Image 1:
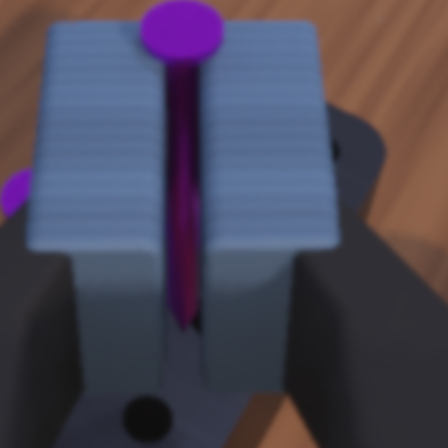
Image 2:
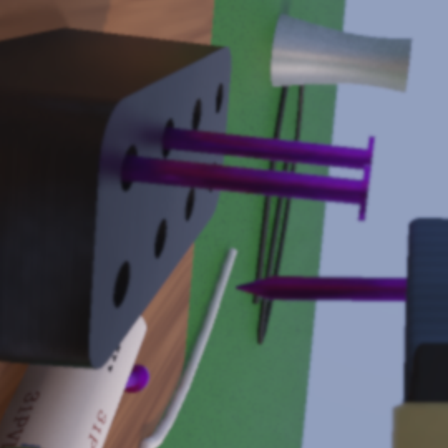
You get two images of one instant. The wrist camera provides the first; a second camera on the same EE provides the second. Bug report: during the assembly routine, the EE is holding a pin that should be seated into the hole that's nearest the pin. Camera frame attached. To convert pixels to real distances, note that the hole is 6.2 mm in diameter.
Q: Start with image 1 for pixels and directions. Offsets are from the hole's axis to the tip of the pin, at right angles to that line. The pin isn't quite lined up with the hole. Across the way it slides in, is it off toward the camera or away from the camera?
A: away
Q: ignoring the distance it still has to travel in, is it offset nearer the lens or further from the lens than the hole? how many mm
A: further from the lens, 3.5 mm
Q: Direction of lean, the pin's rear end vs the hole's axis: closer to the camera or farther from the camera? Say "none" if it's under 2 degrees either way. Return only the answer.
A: none
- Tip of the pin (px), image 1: (183, 330)
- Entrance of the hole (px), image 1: (147, 419)
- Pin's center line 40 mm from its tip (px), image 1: (182, 85)
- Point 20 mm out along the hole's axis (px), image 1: (160, 326)
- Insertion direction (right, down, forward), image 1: [-0.10, 0.74, 0.66]
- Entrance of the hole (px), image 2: (122, 284)
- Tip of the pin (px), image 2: (236, 287)
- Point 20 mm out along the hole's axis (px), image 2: (272, 297)
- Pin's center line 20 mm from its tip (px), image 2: (377, 289)
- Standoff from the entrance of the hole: 14.3 mm
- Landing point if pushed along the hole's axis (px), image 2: (132, 278)
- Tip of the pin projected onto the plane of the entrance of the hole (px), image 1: (173, 395)
